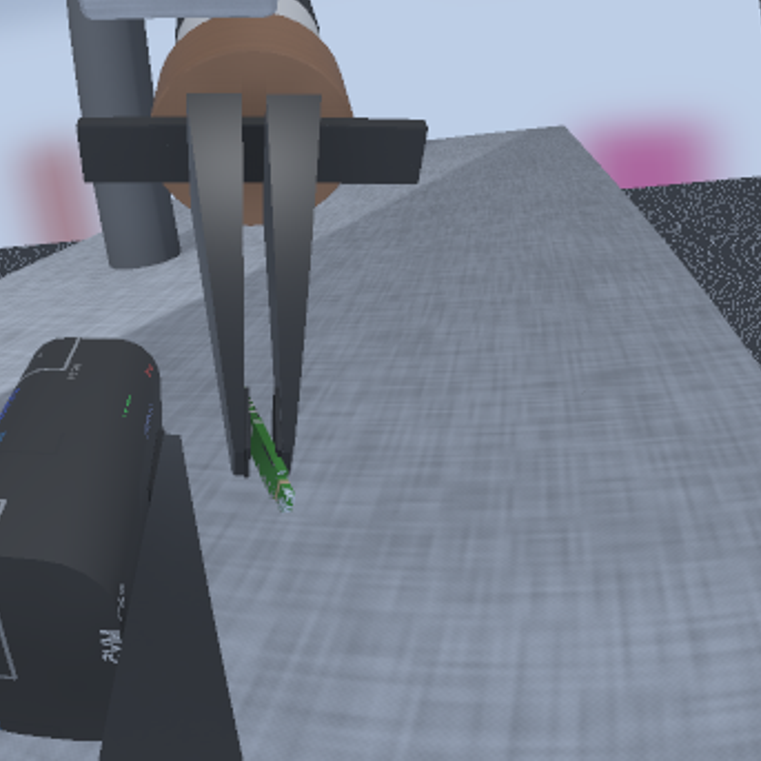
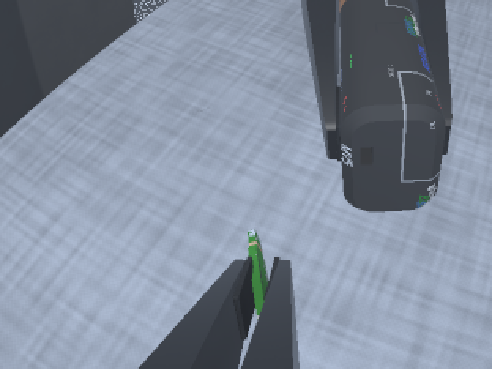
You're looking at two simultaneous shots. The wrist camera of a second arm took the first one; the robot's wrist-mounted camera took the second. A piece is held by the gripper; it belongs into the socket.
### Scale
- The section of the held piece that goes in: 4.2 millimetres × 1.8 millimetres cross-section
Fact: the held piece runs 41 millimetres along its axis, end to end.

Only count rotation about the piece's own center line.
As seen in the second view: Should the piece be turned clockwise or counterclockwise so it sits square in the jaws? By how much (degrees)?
10° clockwise

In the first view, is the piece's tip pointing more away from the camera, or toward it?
Toward

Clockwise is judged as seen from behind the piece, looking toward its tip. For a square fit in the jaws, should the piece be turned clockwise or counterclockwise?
Clockwise
